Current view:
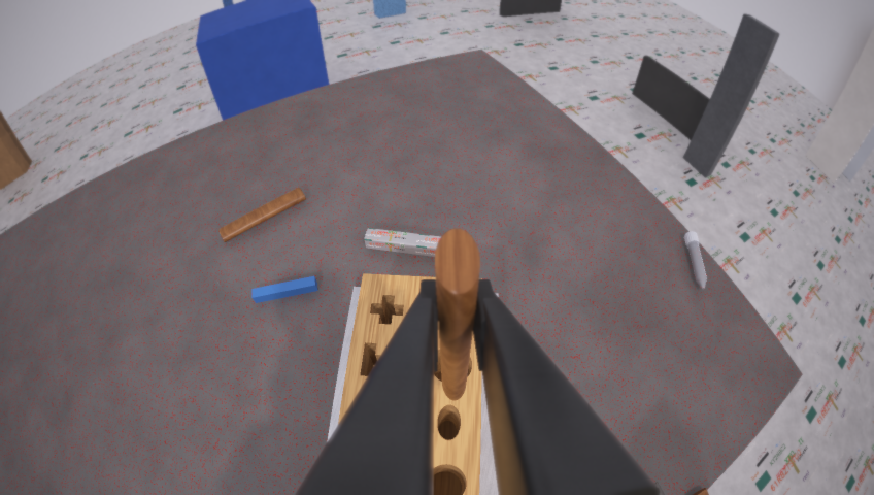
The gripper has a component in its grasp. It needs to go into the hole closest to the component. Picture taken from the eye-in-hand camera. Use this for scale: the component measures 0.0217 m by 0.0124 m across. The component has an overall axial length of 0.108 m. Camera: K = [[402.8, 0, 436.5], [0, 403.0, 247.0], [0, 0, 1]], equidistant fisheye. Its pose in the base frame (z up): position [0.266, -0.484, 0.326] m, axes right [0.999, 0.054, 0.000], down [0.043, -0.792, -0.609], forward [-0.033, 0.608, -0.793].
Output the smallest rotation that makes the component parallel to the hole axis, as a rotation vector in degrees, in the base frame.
[-1, 2, 0]
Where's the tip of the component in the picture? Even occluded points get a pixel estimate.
x=454, y=380
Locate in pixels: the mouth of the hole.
x=449, y=422
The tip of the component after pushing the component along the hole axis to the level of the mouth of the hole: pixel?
x=449, y=413
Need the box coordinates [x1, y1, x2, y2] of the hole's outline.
[437, 404, 460, 439]
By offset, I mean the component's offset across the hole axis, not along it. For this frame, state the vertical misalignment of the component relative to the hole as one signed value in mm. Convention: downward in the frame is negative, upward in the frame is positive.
+5.8 mm
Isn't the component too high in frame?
Yes
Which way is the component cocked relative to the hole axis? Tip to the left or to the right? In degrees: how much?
Right, 2°
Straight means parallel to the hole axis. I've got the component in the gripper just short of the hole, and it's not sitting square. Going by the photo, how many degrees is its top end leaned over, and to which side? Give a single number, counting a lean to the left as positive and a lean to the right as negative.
2°
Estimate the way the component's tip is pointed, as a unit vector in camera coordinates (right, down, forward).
[0.03, 0.59, 0.80]
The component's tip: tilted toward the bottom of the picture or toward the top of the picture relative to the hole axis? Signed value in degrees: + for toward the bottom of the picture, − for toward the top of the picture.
-1
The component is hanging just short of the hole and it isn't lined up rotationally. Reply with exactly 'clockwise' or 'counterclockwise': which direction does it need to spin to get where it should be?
clockwise
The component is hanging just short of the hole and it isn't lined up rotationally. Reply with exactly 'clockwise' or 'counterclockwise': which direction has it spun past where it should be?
counterclockwise
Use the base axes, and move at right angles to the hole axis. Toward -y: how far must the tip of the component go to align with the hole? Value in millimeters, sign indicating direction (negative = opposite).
5.8
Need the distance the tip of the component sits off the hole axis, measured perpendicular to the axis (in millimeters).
5.8 mm
